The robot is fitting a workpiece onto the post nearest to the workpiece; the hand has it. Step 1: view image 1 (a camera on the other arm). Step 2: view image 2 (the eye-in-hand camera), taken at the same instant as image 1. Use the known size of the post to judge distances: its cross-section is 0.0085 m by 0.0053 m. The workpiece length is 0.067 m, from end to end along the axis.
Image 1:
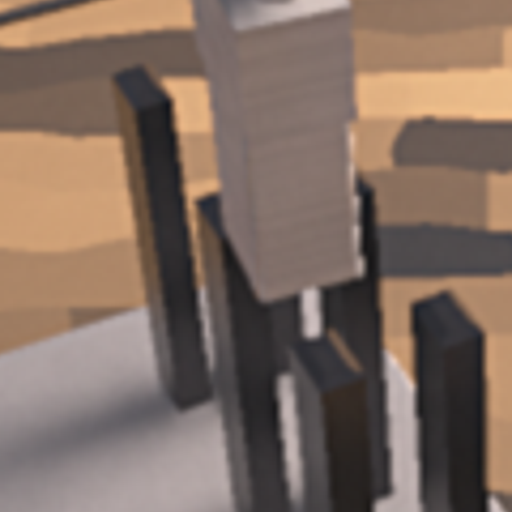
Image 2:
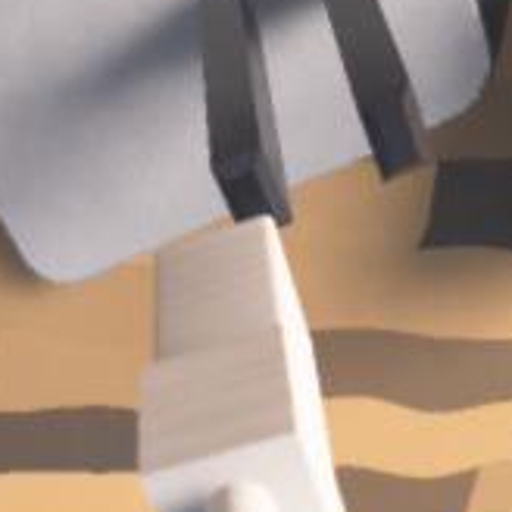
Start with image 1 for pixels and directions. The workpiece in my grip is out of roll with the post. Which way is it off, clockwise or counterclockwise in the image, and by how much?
Clockwise, by 5.5°.

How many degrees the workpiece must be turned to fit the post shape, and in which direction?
5.5° counterclockwise

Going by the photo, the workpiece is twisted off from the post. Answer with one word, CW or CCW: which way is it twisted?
CW

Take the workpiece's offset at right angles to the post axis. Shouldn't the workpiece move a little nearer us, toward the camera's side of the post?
No

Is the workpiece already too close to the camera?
Yes

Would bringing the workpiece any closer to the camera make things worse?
Yes

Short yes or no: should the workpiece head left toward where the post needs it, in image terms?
No
